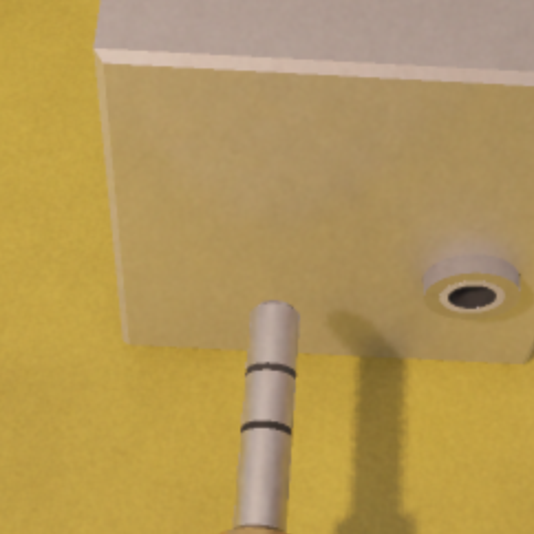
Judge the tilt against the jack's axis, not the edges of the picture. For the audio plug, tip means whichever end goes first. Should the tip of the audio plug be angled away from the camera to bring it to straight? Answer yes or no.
yes

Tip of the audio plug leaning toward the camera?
Yes

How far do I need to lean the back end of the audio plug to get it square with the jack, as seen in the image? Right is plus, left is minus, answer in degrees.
2°

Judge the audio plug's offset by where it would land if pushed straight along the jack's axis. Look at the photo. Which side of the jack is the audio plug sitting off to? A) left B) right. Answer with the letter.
A

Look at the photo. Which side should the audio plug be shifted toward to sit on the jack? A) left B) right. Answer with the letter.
B

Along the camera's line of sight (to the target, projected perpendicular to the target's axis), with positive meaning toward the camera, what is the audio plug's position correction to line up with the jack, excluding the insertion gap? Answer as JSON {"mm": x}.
{"mm": -9.0}
